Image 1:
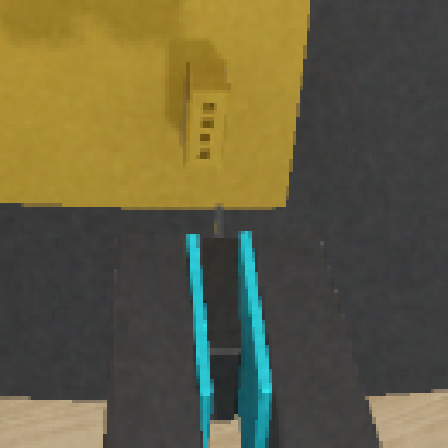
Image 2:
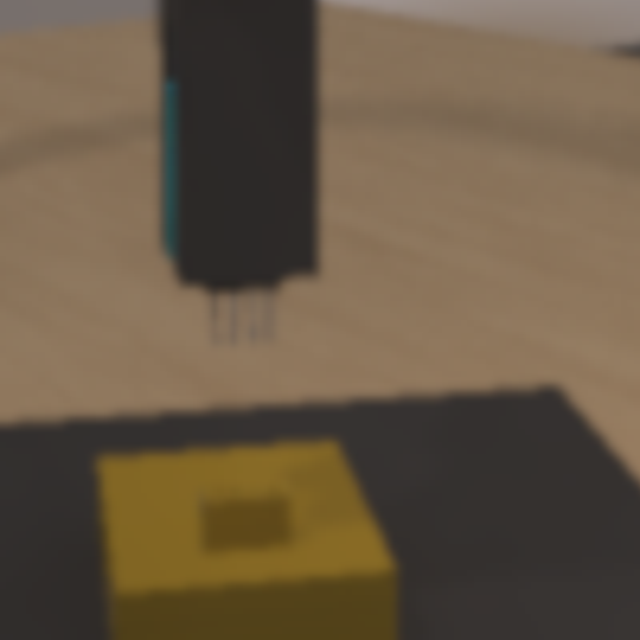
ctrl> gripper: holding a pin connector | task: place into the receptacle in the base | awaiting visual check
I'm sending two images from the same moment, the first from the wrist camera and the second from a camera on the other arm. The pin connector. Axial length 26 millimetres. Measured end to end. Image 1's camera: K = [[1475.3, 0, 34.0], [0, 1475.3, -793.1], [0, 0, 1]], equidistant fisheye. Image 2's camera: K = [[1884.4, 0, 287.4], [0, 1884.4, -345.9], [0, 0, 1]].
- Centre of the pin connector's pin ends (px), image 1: (217, 231)
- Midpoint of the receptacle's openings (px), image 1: (206, 131)
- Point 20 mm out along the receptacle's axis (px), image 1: (215, 229)
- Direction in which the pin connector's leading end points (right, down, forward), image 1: [0.09, 0.00, 1.00]
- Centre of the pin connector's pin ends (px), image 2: (242, 343)
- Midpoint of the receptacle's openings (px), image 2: (245, 489)
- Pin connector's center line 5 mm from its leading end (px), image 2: (242, 307)
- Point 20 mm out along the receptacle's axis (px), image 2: (243, 346)
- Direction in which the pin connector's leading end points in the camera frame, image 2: [0.02, 1.00, -0.09]
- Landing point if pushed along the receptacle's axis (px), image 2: (244, 489)
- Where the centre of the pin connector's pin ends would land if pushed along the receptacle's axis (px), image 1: (207, 132)
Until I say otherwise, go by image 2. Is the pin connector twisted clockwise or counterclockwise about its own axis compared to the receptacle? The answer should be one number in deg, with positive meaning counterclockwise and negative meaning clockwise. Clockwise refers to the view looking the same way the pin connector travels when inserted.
2.6
